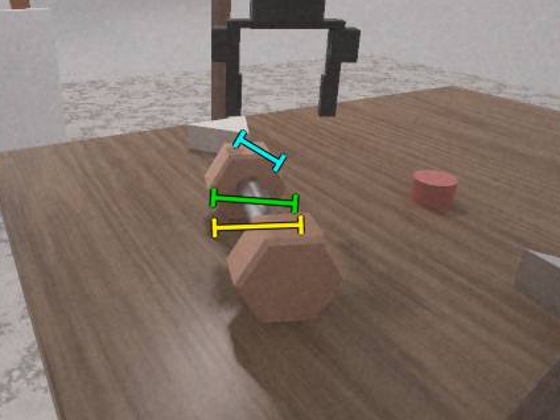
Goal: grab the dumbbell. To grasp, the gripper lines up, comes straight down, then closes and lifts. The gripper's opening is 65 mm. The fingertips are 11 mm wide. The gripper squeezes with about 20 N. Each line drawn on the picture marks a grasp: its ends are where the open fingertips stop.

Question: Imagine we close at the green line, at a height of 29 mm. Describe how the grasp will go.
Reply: It swings in the fingers, since they grip too far from its center of mass.
